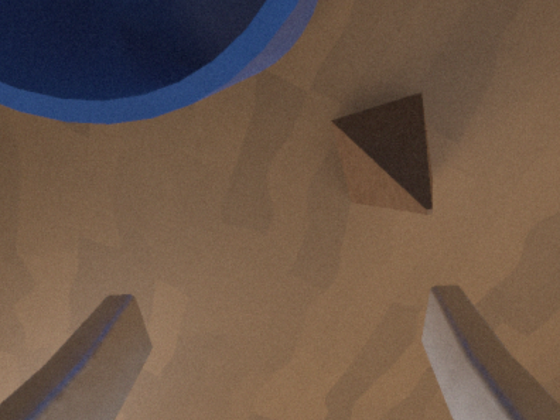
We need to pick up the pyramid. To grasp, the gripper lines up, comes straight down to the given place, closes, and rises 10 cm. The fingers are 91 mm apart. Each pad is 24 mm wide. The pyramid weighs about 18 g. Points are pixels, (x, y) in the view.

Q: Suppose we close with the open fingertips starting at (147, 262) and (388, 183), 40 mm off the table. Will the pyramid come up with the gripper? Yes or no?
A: No
